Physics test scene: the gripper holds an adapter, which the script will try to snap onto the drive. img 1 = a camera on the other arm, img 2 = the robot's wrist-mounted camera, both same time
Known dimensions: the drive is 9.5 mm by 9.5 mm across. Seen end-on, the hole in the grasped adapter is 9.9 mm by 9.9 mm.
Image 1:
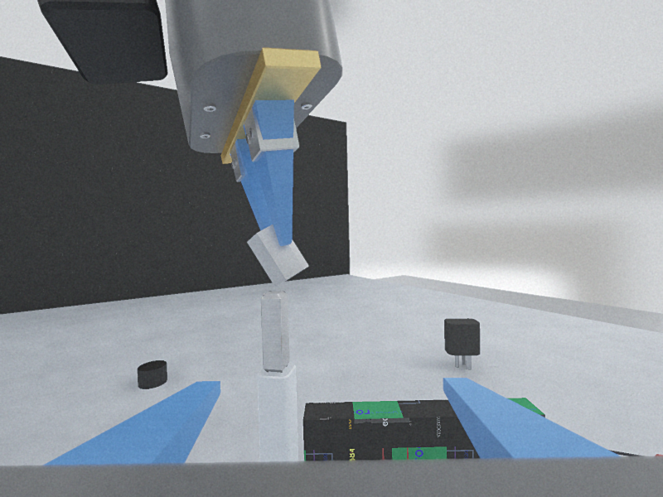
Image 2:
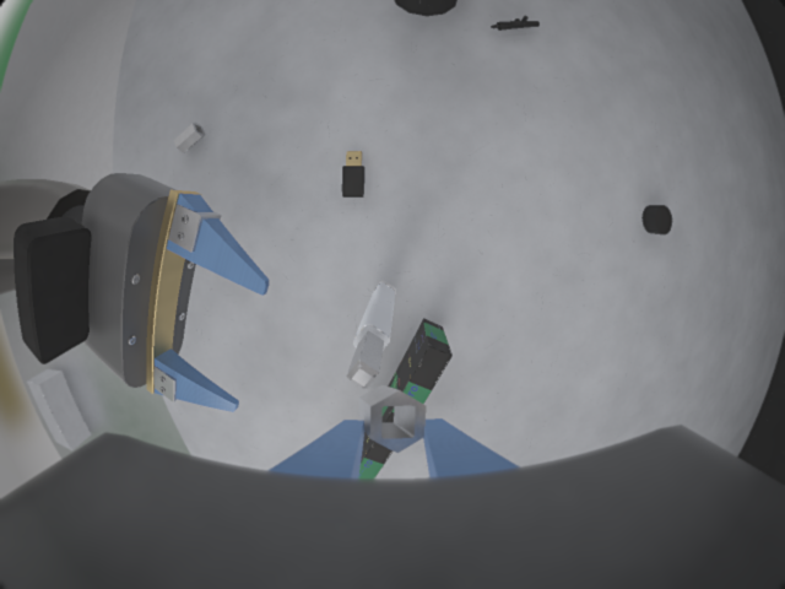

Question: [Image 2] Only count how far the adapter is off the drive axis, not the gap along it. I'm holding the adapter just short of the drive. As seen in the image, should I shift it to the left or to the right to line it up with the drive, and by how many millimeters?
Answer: To the left, 9 mm
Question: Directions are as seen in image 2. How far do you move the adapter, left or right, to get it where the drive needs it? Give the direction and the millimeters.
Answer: 9 mm left
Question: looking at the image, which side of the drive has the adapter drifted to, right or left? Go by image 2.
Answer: right
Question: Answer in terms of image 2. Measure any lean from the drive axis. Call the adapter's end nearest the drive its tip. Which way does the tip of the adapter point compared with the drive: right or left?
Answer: Left
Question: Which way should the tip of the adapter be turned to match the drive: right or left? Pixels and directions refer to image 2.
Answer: Right
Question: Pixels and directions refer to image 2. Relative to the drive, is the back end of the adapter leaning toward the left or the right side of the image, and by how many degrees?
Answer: Toward the right side, 10 degrees
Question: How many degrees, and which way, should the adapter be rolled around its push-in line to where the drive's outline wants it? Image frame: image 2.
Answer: 31° clockwise.
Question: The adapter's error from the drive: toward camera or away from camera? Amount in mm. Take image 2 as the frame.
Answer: Away from camera, 9 mm.
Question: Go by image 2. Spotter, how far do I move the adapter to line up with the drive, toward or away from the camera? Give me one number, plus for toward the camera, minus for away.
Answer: +9 mm
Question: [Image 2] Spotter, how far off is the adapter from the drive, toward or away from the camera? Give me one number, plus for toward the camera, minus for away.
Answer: -9 mm
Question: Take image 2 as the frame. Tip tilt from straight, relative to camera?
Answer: 30° away from the camera.
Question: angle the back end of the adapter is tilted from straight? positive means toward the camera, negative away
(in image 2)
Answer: +30°
